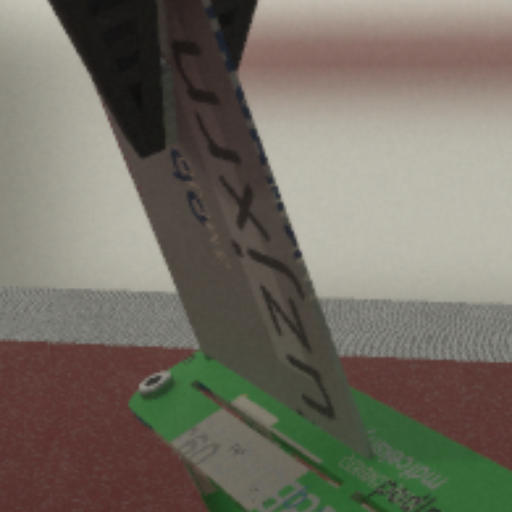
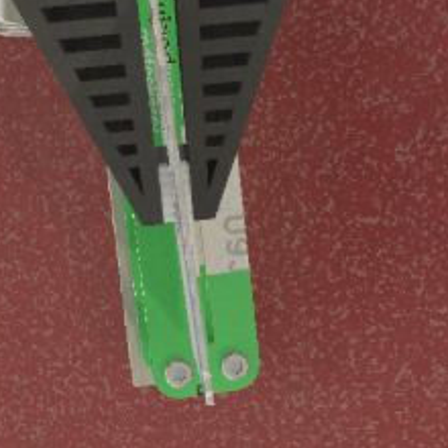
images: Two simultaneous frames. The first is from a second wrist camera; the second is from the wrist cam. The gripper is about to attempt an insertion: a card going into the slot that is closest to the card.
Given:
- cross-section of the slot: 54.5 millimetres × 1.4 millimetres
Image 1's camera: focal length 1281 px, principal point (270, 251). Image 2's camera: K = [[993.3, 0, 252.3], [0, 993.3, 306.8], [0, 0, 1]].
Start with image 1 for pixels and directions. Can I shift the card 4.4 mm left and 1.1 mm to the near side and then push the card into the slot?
No. Tilt the card's rear end 6° left and 2° to the far side, pivoting on its tip. Then make that move, and push it straight in.

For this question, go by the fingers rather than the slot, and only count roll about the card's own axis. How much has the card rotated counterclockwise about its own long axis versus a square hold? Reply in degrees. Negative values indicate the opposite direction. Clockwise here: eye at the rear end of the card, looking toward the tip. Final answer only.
1

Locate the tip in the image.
(277, 398)

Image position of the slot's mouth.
(256, 426)

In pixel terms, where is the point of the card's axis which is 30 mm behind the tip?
(204, 209)

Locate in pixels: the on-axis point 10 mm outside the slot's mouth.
(225, 368)

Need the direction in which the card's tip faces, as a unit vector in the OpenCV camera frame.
[0.33, 0.88, 0.34]

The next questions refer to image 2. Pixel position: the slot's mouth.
(197, 219)

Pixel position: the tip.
(176, 221)

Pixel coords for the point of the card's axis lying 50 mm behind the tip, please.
(178, 208)

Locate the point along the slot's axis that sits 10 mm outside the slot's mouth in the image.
(203, 219)

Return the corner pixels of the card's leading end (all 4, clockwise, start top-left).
(157, 100), (161, 99), (195, 341), (191, 342)

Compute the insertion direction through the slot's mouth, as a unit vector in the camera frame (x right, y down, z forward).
[-0.18, -0.09, 0.98]

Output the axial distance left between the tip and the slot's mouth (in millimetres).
1.9 mm

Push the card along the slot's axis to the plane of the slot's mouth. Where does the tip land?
(175, 221)

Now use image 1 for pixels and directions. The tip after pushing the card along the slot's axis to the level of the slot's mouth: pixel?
(282, 408)

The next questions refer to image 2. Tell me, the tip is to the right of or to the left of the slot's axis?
Left
